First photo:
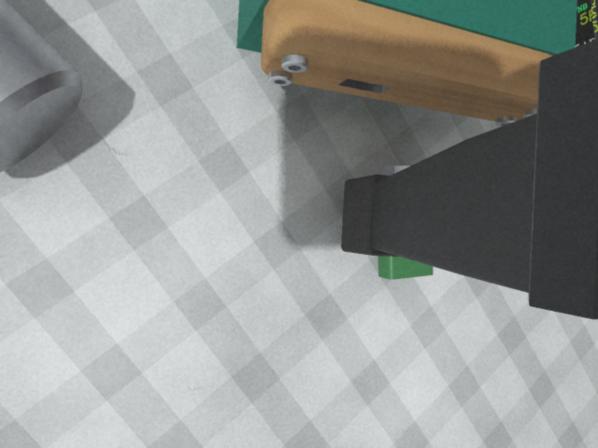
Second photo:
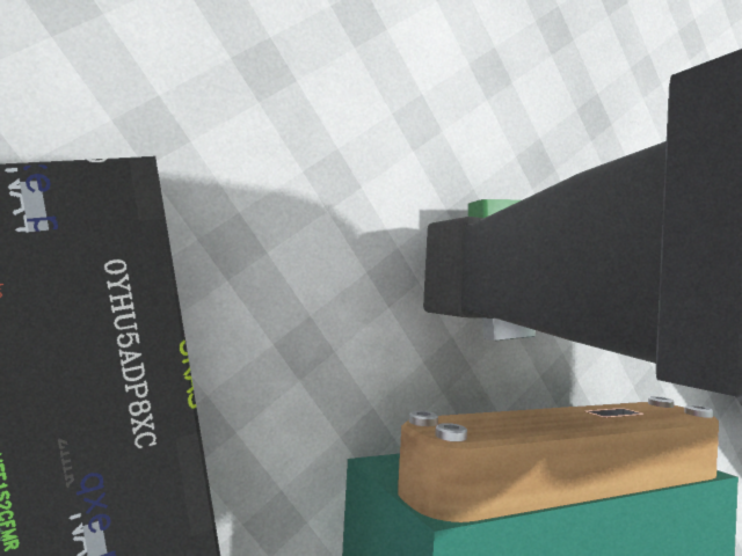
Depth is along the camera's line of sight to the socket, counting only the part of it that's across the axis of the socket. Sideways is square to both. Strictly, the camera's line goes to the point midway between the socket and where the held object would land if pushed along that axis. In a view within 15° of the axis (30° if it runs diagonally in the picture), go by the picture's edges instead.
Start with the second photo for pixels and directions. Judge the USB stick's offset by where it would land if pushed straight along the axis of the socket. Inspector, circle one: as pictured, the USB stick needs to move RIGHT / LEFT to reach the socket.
Right

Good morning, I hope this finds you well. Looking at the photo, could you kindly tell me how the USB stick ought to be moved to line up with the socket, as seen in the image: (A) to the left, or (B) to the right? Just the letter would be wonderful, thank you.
B

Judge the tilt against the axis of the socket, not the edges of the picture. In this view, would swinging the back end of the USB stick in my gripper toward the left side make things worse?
Yes

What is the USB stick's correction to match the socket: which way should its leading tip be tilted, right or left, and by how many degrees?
Left, 5.8 degrees

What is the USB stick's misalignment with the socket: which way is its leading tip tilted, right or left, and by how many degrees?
Right, 5.8 degrees
